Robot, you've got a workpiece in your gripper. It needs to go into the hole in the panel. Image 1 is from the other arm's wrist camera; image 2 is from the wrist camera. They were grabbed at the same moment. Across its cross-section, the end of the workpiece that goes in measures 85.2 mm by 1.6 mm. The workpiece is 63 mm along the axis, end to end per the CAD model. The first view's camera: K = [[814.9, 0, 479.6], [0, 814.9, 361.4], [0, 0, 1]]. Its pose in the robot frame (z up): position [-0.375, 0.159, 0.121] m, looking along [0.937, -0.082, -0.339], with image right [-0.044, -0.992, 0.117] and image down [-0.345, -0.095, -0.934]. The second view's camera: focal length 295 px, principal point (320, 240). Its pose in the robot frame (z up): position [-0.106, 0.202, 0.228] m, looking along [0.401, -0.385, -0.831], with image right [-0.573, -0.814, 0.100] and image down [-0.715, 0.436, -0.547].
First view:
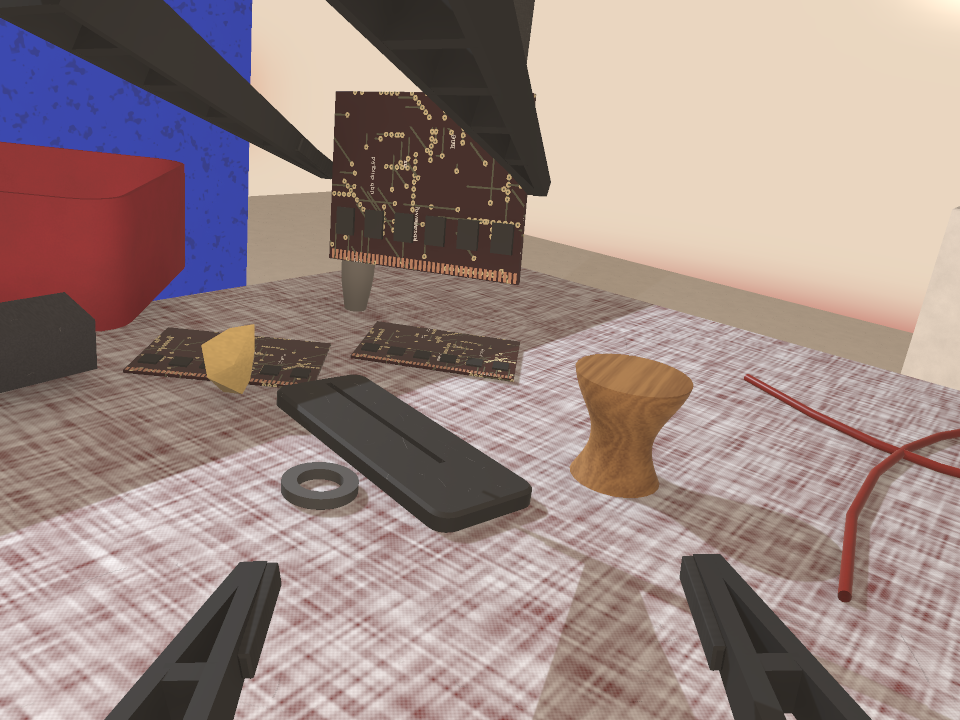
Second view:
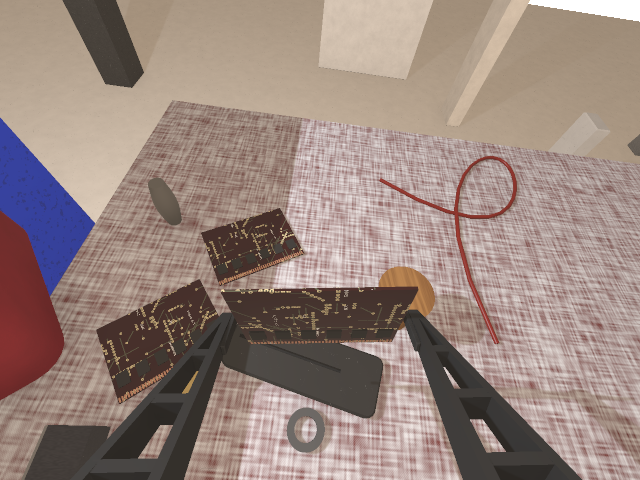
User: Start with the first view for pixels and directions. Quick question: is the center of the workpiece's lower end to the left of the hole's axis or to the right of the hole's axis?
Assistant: right
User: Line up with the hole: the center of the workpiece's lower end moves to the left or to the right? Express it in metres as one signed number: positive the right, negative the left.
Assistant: -0.0095
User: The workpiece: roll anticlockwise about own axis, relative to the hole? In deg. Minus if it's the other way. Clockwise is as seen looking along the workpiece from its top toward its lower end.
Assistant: 18
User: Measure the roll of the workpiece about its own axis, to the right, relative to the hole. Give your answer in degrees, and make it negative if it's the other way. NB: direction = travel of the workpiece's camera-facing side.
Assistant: 18
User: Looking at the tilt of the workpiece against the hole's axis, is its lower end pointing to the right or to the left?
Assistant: right
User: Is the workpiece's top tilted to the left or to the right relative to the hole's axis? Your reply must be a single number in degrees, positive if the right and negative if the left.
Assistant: -2
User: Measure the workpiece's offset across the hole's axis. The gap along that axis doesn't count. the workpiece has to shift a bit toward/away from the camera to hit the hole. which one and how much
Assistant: away, 17.5 mm
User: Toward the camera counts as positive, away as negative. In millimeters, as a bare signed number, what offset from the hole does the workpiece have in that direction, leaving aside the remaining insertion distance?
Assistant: 17.5
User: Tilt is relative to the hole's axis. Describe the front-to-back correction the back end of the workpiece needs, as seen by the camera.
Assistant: Leaning toward the camera
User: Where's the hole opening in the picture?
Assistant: (380, 419)
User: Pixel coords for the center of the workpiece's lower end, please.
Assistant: (417, 270)
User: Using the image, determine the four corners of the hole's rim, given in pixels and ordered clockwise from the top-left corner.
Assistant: (326, 384), (331, 383), (444, 460), (438, 462)
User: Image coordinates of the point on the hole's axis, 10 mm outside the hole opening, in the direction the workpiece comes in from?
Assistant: (382, 397)
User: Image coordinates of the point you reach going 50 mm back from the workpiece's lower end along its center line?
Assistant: (426, 131)
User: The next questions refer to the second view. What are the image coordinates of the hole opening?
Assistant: (289, 352)
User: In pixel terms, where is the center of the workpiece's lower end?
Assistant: (320, 341)
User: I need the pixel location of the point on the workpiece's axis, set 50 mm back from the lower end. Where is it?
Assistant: (319, 303)
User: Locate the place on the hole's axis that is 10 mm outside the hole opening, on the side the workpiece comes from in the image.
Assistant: (289, 350)
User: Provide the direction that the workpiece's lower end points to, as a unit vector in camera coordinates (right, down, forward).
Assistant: [0.01, 0.63, 0.78]
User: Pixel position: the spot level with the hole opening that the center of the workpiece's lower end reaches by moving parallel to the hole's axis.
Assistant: (311, 364)
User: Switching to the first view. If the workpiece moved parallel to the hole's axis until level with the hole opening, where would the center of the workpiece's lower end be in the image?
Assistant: (402, 439)
